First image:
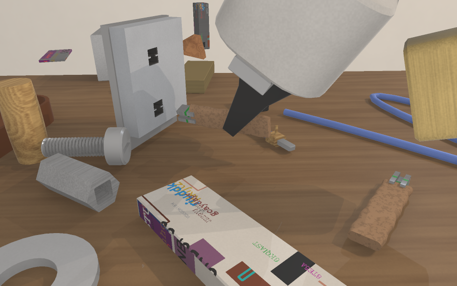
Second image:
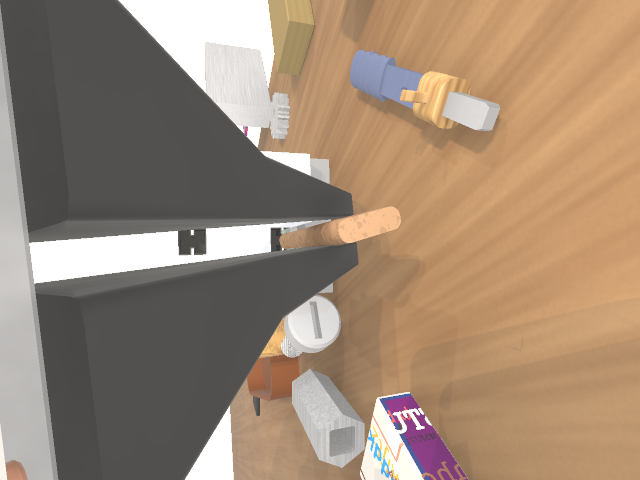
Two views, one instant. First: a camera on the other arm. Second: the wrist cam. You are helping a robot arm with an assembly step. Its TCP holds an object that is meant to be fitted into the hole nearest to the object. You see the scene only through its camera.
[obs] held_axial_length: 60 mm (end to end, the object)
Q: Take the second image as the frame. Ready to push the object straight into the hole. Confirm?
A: Not yet. Turn the object 14° clockwise, as seen from its back end. Then guide it straight in.
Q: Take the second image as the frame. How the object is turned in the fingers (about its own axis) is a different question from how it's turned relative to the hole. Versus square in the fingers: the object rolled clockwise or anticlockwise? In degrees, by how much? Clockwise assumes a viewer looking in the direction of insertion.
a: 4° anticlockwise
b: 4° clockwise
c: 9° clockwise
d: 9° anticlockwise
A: d
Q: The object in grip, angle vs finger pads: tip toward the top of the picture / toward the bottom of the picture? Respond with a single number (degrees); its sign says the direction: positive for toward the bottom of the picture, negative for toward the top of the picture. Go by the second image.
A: 2
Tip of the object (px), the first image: (180, 112)
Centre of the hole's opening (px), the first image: (158, 108)
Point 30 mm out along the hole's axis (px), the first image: (197, 114)
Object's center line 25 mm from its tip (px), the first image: (214, 118)
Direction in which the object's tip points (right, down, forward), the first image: [-0.91, -0.18, 0.37]
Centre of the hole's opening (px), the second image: (282, 239)
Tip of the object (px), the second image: (294, 238)
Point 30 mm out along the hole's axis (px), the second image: (303, 236)
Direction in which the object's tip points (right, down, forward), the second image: [-0.31, 0.04, 0.95]
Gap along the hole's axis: 17 mm
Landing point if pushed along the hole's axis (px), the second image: (284, 239)
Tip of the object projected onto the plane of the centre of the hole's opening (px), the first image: (158, 108)
